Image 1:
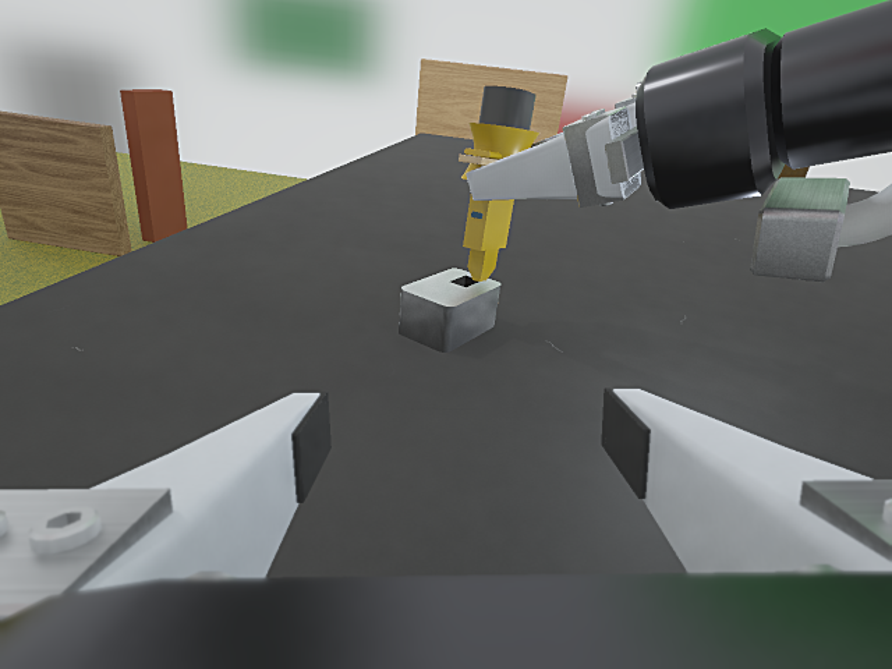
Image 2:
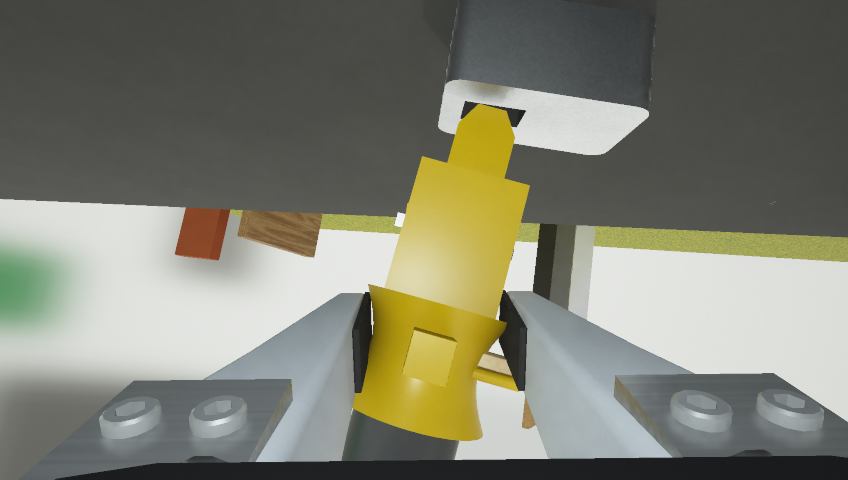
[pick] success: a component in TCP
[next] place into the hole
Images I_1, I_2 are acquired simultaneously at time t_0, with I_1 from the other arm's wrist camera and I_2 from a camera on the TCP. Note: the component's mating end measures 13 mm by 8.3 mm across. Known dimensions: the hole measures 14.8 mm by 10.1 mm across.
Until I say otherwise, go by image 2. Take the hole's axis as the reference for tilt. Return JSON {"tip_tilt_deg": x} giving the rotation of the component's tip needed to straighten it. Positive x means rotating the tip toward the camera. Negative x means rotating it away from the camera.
{"tip_tilt_deg": -2}
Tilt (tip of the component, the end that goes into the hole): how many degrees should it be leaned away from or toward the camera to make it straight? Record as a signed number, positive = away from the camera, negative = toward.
2°
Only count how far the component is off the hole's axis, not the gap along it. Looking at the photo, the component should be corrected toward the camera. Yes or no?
No
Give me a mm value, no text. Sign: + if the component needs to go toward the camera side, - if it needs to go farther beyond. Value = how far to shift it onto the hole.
-7.1
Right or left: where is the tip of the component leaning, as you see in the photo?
right
